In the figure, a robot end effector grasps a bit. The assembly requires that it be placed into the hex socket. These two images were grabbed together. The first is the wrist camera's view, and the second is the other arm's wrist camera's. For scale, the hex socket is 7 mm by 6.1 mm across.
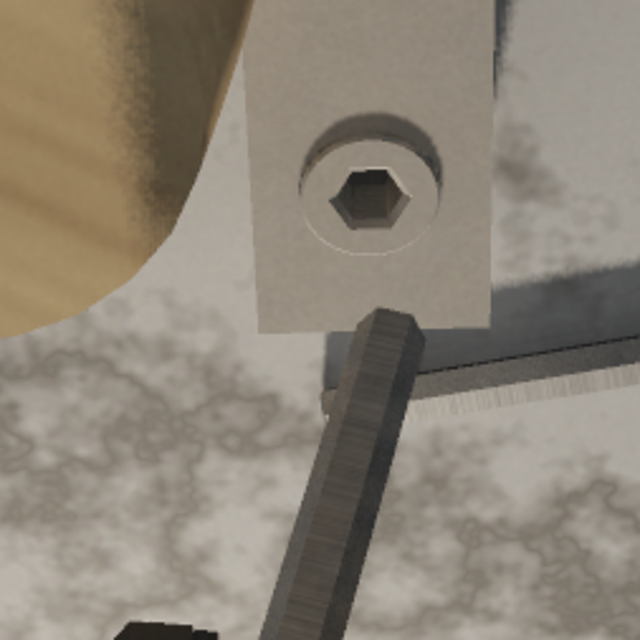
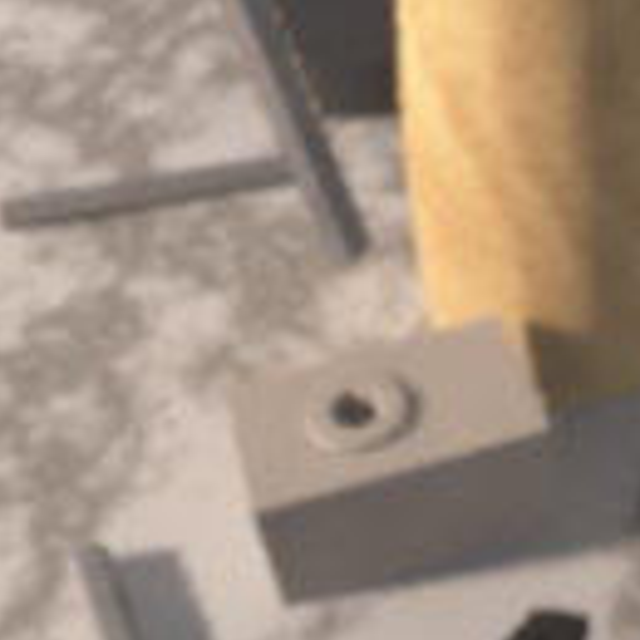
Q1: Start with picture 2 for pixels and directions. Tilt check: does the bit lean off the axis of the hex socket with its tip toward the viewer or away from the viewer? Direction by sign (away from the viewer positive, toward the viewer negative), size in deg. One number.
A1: -14.1

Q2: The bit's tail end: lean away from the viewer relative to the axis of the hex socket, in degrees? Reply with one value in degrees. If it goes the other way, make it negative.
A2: 14.1

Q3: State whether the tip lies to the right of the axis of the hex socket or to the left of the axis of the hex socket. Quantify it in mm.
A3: right, 4 mm

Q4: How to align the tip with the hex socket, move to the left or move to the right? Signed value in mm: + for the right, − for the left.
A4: -4

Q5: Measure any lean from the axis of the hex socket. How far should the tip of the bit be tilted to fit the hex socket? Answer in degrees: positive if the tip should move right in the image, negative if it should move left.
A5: -9.7°

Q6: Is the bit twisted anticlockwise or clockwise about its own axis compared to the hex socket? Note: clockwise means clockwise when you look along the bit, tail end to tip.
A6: clockwise

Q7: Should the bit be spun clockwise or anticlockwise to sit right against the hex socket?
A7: anticlockwise
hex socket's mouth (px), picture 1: [370, 198]
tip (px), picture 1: [392, 329]
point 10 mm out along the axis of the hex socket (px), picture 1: [374, 250]
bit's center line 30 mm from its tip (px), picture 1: [317, 582]
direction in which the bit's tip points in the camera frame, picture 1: [0.29, -0.64, 0.71]
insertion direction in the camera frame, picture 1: [0.05, -0.53, 0.85]
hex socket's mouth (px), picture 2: [356, 407]
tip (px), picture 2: [353, 253]
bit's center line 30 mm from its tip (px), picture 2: [261, 39]
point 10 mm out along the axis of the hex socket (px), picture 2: [345, 360]
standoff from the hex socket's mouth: 29 mm
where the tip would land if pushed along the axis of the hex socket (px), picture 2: [385, 404]
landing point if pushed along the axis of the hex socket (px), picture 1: [378, 164]

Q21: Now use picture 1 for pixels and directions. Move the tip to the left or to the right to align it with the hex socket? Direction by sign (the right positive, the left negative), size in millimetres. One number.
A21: -1

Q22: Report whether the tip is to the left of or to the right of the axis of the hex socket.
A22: right
